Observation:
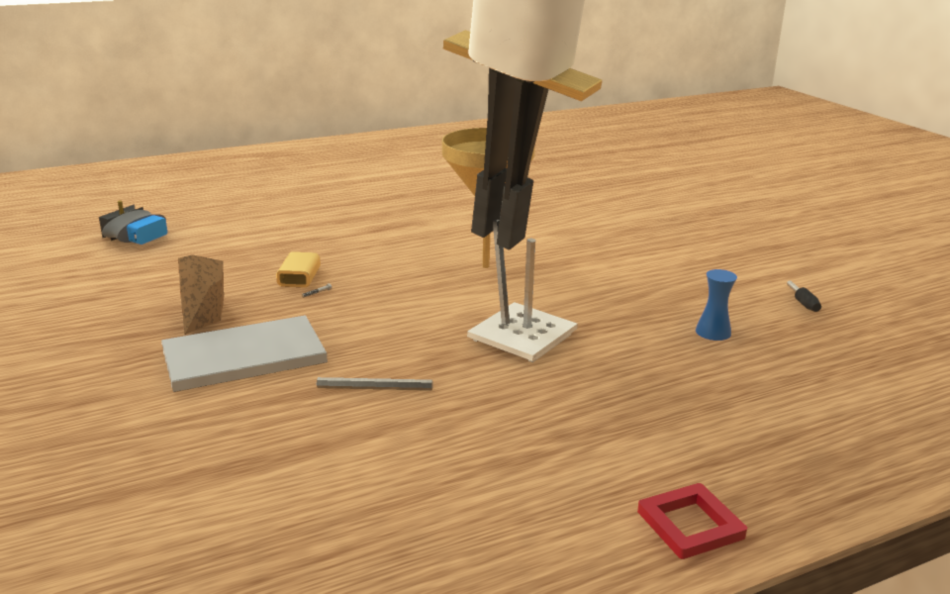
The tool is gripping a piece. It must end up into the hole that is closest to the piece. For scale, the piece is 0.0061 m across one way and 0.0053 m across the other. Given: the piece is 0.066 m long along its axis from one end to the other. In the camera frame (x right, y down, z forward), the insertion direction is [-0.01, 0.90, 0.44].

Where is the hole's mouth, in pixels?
[503, 326]

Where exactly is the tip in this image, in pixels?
[505, 323]

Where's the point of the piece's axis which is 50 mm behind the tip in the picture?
[499, 245]

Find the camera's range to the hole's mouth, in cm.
56.7 cm

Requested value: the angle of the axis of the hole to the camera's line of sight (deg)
62.0 deg

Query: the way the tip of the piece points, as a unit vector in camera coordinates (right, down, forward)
[0.09, 0.98, 0.17]

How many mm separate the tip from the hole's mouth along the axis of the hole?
0.9 mm

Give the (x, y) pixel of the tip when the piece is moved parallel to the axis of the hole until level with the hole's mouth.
[505, 325]

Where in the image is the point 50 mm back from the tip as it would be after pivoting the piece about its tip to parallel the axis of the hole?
[508, 251]

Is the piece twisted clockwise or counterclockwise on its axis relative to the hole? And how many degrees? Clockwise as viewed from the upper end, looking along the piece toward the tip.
Can't tell exactly from this view: somewhere between 18.0 deg clockwise and 30.0 deg counterclockwise. I'd look again from closer, or from another side.

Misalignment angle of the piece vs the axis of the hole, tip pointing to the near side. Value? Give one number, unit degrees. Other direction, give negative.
15.9

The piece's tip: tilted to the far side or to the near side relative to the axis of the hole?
near side

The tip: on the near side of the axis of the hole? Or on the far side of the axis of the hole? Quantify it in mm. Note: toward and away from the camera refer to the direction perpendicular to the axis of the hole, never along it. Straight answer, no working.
far side, 1.7 mm

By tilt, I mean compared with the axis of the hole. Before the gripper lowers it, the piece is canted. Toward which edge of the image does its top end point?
Left

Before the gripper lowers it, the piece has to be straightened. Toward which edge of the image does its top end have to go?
Right
